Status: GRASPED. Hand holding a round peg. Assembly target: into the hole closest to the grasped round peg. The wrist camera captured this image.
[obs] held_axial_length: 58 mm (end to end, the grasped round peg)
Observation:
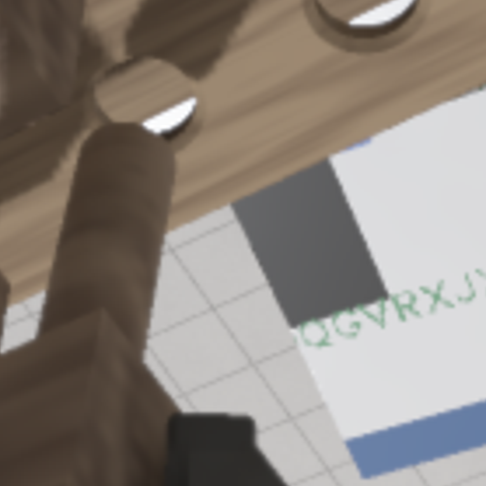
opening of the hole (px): [144, 108]
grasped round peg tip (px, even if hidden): [128, 158]
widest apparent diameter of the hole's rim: 103 px
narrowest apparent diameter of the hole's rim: 88 px
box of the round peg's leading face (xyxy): [90, 125, 165, 189]
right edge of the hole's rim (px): [195, 112]
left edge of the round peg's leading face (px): [90, 153]
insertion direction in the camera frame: [0.06, -0.65, 0.76]
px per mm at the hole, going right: 9.8
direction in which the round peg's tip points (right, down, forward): [0.12, -0.65, 0.75]
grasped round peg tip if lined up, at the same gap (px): [139, 161]
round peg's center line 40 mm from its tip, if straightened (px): [102, 419]
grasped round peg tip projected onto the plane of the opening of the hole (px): [133, 104]

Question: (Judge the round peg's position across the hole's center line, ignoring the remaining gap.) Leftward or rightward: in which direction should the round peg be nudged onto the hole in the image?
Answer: Rightward

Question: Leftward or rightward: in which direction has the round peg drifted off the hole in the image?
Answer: Leftward

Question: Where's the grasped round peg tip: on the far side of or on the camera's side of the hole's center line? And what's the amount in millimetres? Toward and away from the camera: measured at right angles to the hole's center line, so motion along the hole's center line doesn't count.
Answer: camera's side, 0.3 mm

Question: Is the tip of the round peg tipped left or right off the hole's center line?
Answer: right

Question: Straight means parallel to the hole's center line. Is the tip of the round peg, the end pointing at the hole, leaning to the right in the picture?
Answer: Yes
